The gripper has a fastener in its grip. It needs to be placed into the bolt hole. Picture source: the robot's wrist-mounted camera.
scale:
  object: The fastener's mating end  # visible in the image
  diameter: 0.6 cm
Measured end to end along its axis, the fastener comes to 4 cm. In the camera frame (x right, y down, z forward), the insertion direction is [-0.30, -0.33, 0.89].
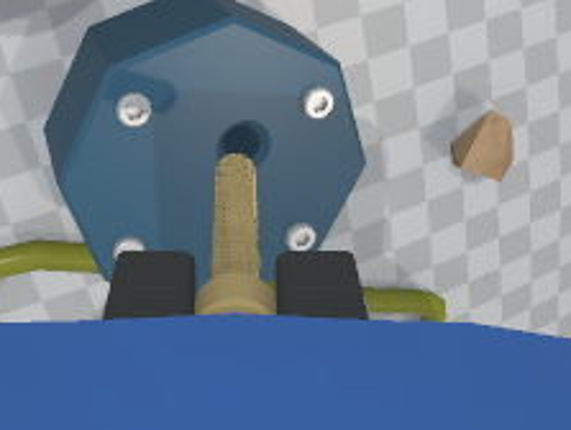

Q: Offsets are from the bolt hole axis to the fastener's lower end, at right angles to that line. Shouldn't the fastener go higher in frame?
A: No
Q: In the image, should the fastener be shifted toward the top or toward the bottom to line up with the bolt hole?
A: Toward the bottom
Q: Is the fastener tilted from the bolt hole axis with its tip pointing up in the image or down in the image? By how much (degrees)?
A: 0°
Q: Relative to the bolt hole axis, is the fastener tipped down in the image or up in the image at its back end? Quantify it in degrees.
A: 0°
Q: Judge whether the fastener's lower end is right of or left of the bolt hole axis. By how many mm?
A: 8 mm left
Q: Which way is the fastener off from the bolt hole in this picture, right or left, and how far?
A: Left, 8 mm
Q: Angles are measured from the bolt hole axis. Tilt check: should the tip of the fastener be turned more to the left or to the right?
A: left
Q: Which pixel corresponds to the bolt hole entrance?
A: [243, 146]
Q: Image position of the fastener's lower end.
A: [235, 170]
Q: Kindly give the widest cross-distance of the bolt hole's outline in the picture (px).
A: 42
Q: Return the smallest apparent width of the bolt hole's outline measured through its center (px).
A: 36
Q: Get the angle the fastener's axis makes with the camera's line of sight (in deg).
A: 27
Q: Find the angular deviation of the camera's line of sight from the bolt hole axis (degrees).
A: 31
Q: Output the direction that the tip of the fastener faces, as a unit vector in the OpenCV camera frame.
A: [0.00, -0.35, 0.94]
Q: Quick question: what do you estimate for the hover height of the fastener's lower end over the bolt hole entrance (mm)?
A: 19
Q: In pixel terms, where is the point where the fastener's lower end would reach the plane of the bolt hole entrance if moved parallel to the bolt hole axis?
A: [201, 122]
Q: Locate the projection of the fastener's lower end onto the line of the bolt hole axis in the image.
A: [281, 195]
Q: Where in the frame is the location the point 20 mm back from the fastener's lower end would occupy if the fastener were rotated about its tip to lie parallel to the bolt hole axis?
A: [282, 235]
